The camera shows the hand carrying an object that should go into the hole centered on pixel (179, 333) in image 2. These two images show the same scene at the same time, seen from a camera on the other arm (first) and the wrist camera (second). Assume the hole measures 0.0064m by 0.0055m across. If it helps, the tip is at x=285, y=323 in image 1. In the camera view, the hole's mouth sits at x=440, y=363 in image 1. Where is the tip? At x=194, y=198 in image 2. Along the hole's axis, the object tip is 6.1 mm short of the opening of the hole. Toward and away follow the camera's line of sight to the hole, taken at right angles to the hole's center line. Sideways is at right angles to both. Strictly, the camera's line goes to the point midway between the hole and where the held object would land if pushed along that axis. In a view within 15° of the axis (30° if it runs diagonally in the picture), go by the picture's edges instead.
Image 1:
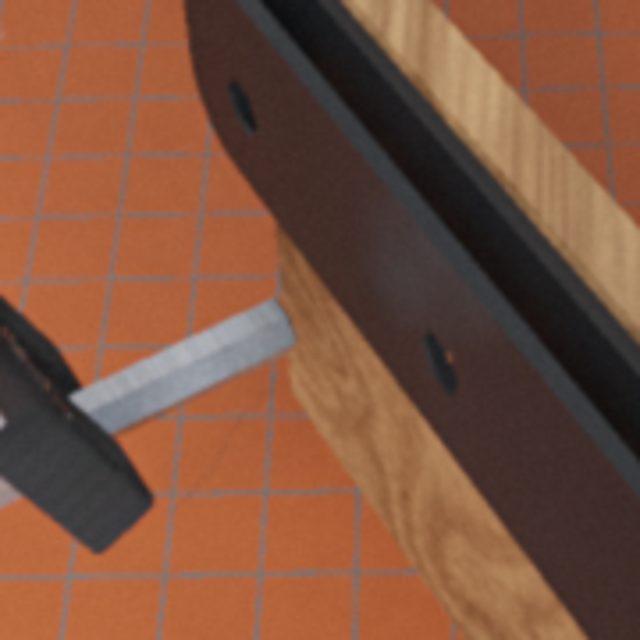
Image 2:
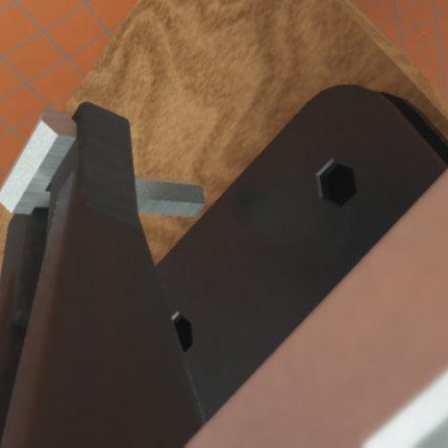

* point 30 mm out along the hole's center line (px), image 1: x=156, y=508
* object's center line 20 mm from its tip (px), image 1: x=109, y=409
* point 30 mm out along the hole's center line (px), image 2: x=29, y=343
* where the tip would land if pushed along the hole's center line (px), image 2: x=220, y=200
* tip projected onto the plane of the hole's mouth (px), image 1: x=336, y=298
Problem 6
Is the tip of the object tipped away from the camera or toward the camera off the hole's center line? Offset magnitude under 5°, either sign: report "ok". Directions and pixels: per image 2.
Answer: ok
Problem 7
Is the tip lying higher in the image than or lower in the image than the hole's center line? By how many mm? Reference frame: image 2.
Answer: higher, 21.7 mm
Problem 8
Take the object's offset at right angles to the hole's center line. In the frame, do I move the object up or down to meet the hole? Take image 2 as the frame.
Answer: down
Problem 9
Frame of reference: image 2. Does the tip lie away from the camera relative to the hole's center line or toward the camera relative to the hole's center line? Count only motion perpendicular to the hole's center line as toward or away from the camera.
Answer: toward
